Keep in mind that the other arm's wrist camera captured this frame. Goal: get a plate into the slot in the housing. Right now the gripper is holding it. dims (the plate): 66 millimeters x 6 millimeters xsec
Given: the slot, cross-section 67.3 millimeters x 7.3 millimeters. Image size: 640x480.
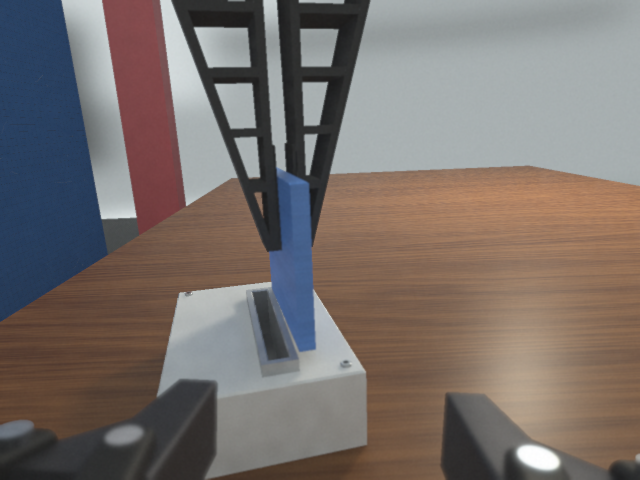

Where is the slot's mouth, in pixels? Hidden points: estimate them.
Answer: (267, 318)
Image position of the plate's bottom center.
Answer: (290, 314)
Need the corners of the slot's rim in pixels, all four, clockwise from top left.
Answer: (252, 291), (266, 289), (289, 356), (268, 359)
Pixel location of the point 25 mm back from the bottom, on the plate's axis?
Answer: (286, 257)
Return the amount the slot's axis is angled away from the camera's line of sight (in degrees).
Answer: 65
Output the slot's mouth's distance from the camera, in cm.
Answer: 18.4 cm
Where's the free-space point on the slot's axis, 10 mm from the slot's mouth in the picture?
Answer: (265, 296)
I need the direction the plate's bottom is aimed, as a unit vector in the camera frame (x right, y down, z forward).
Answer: [0.03, 0.96, 0.27]
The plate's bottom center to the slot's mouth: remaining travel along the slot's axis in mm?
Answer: 0.2 mm
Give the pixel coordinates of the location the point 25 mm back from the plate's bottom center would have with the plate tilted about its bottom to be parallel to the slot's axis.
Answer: (286, 257)
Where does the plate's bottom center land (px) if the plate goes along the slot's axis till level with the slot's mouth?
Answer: (290, 314)
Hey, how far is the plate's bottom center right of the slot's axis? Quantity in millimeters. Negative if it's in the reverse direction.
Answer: 9.6
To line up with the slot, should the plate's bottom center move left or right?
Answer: left
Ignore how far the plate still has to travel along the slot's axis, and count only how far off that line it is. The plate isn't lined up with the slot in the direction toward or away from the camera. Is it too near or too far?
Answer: Too far
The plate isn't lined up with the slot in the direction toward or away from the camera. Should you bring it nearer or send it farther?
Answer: Nearer
